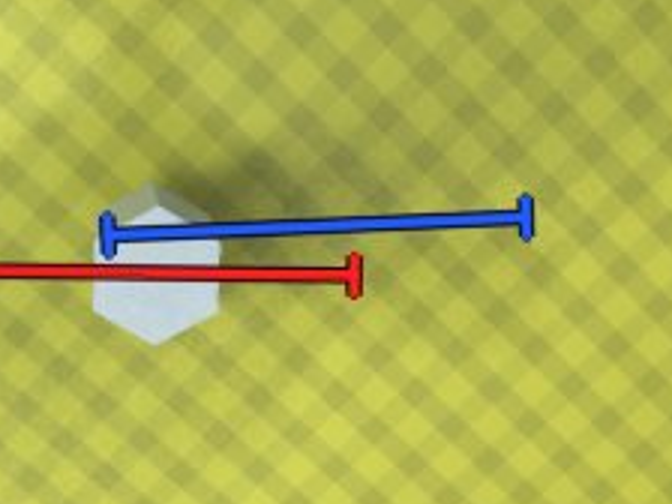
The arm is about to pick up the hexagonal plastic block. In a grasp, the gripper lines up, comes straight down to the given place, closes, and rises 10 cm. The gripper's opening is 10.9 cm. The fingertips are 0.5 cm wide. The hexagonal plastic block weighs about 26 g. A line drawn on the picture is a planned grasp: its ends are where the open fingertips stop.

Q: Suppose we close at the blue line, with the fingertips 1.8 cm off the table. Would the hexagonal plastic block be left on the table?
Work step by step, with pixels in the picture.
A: Open fingertips: (108, 235) and (526, 217)
Way in: a finger hits the hexagonal plastic block at (108, 257).
Answer: Yes
